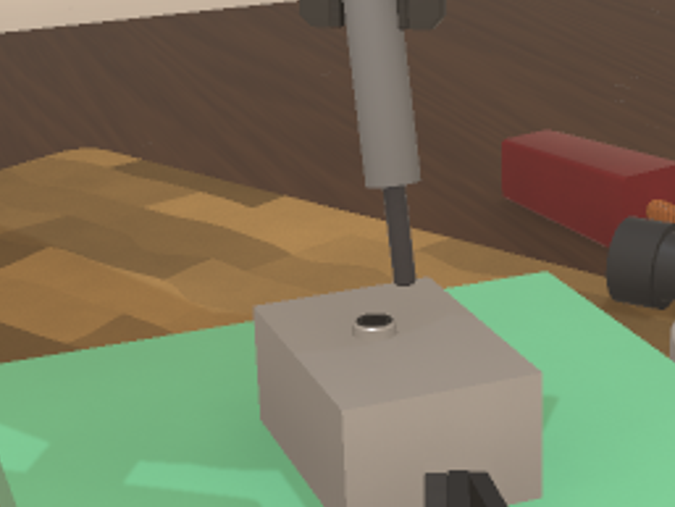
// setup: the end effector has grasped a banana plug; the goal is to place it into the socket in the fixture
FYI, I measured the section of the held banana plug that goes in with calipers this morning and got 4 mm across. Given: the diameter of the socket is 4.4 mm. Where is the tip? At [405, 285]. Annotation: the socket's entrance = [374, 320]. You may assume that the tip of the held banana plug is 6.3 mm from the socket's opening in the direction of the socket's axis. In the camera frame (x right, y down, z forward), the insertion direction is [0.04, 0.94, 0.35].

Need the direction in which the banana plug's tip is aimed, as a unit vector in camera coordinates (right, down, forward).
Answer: [0.12, 0.98, 0.17]
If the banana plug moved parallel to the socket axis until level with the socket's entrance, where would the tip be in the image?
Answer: [406, 318]
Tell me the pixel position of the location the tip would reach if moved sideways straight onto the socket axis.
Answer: [373, 287]
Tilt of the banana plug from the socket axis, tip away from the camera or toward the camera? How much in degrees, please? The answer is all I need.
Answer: Toward, 11 degrees
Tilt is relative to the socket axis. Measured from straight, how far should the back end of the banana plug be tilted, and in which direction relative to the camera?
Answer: 11°, toward the camera
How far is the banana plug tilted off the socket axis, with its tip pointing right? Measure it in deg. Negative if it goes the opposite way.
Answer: +5
